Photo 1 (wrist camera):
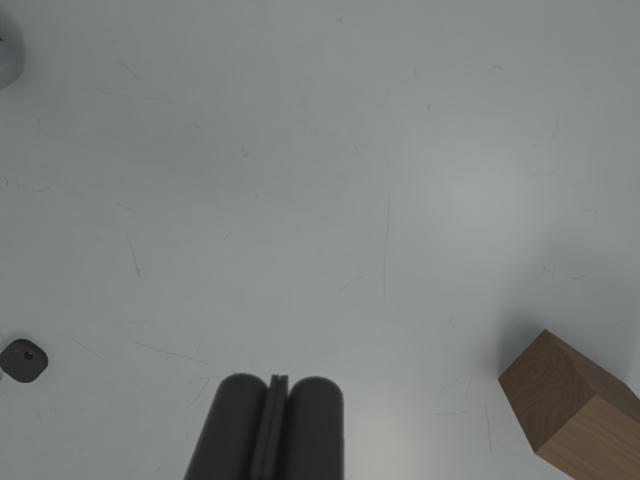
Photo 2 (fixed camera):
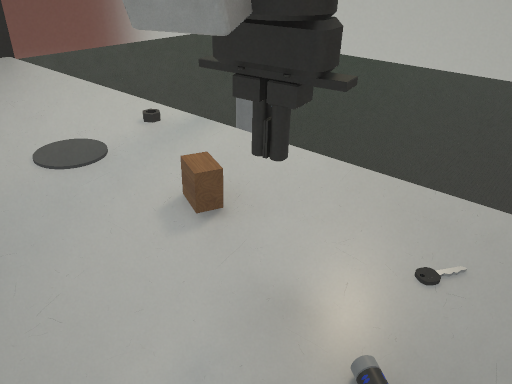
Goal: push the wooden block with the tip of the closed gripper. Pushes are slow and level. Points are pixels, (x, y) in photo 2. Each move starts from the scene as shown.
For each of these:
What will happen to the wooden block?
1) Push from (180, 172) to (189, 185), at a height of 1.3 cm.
It slides, and turns counterclockwise by about 20° (seen from above).
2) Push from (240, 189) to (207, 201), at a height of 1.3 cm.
It slides, and turns clockwise by about 50° (seen from above).
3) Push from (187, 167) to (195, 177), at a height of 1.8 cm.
It slides along with almost no turn.
